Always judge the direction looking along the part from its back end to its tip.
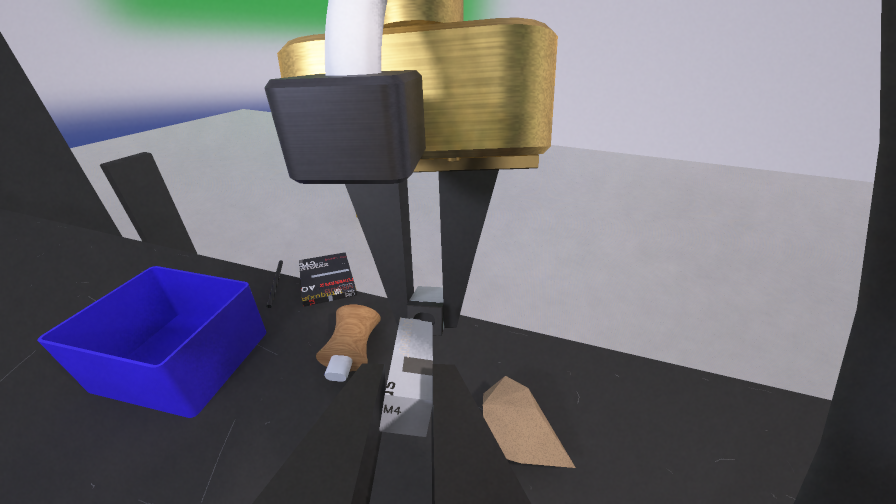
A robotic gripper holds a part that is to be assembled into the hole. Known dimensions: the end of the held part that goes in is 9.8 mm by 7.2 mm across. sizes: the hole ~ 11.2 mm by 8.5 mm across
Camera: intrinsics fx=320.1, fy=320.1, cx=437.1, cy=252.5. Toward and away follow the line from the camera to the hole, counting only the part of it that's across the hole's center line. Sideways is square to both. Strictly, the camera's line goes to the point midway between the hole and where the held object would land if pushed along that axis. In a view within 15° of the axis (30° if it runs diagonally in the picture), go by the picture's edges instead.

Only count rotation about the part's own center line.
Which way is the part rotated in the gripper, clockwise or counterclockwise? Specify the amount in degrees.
clockwise, 9 degrees

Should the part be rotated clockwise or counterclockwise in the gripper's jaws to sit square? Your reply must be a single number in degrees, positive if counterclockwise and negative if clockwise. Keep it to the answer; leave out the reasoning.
9

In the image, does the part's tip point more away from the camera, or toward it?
away
